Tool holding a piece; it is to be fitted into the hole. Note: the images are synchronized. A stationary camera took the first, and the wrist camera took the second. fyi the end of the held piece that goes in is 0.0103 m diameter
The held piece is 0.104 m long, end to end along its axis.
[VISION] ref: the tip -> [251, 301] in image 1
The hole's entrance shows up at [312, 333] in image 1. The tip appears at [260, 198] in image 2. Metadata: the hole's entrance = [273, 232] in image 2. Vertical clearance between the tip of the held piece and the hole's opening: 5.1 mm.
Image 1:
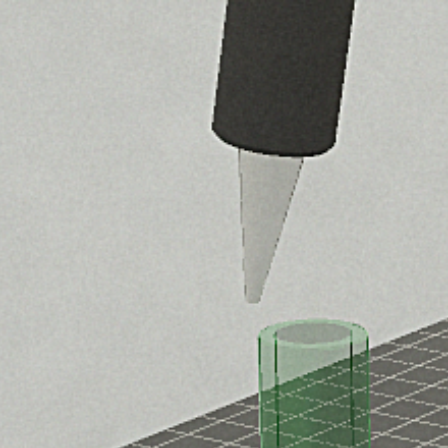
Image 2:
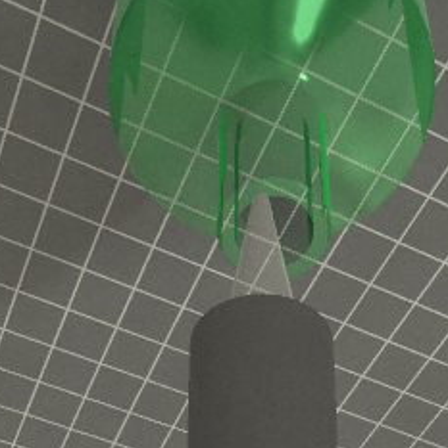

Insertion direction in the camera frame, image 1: [0.02, 0.94, 0.35]

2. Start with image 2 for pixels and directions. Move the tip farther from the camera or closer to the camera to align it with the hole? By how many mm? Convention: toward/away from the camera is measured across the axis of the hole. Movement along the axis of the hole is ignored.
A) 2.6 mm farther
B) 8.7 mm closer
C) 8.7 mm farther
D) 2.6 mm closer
C

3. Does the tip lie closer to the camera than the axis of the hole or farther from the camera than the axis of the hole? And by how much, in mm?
8.7 mm closer

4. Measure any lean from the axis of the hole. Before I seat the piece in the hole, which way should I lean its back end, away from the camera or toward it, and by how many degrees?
Toward the camera, by 9 degrees.

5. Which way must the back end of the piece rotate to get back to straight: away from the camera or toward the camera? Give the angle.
Toward the camera, 9°
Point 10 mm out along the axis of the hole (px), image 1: [311, 267]
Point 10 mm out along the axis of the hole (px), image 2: [274, 277]

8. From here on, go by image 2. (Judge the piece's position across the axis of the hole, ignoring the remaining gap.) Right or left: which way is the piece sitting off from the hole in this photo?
left

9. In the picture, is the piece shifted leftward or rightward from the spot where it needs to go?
It's shifted leftward.
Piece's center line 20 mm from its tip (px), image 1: [269, 170]
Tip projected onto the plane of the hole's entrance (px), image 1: [252, 334]
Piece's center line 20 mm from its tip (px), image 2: [261, 313]
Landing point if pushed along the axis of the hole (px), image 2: [260, 176]

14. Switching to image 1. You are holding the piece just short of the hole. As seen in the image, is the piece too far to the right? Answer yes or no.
No

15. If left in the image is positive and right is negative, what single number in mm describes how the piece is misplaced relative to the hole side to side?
+8.9 mm
